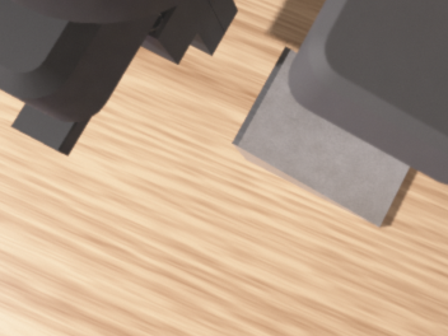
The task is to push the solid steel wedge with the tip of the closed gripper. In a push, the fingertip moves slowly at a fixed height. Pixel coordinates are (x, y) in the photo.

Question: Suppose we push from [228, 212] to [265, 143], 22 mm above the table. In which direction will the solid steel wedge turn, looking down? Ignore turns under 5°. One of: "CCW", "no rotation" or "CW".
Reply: CW
